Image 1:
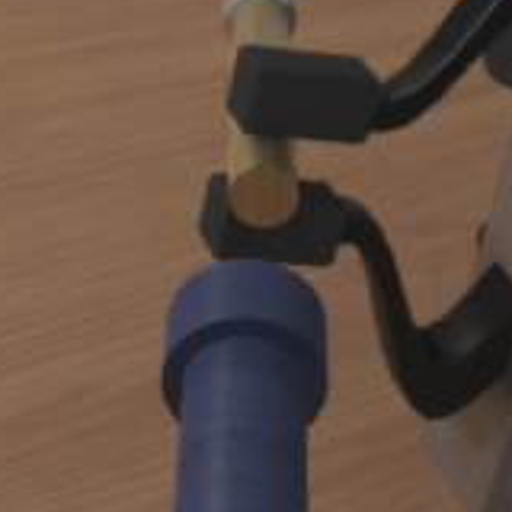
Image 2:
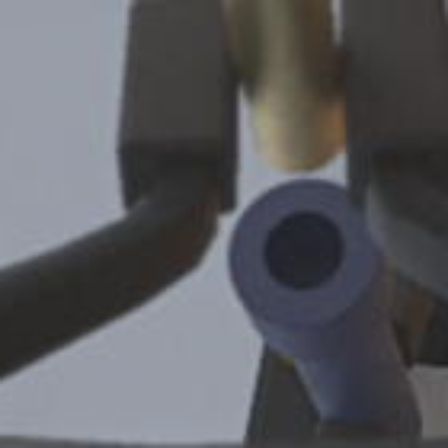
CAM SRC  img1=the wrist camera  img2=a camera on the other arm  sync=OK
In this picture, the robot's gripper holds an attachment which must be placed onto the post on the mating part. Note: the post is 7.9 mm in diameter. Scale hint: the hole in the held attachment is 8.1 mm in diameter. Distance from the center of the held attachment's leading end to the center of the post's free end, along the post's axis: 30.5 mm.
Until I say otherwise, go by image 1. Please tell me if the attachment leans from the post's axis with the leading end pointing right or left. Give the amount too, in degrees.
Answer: Right, 1.3°
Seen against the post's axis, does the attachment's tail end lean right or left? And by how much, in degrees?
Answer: Left, 1.3°
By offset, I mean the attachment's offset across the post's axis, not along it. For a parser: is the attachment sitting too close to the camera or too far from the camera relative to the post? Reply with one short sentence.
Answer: It is too close to the camera.
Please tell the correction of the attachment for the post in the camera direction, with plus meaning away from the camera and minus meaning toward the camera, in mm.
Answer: +2.2 mm
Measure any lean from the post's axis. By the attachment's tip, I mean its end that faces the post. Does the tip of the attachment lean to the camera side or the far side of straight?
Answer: It leans to the camera side, by 5.2°.
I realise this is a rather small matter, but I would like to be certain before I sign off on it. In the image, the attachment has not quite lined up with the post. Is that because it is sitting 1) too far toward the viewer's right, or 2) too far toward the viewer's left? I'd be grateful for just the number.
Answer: 2
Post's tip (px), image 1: x=263, y=196
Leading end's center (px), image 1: x=246, y=322
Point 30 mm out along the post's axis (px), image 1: x=266, y=339
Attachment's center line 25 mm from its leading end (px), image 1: x=240, y=501
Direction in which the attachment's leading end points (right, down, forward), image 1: [0.01, -0.60, 0.80]
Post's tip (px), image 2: x=299, y=130
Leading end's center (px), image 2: x=303, y=250
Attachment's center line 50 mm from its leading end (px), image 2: x=370, y=410
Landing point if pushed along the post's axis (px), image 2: x=278, y=105
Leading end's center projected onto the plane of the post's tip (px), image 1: x=246, y=179
